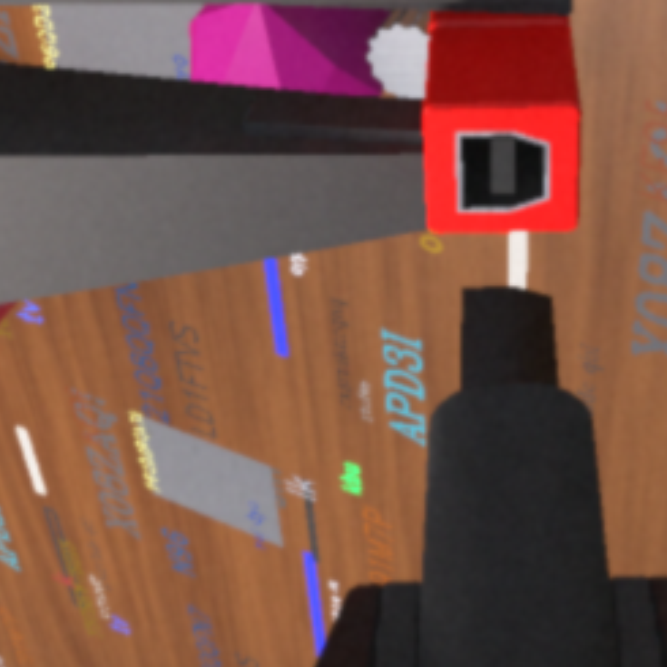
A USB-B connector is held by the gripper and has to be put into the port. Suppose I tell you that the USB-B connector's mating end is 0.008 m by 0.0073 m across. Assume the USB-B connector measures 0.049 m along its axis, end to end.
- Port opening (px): (503, 172)
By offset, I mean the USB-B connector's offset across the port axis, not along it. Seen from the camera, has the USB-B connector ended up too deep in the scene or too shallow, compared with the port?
Too deep
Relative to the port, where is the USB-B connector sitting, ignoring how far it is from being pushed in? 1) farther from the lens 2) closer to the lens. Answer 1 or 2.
1
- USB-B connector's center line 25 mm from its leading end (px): (516, 639)
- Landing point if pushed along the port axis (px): (503, 188)
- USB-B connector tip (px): (507, 320)
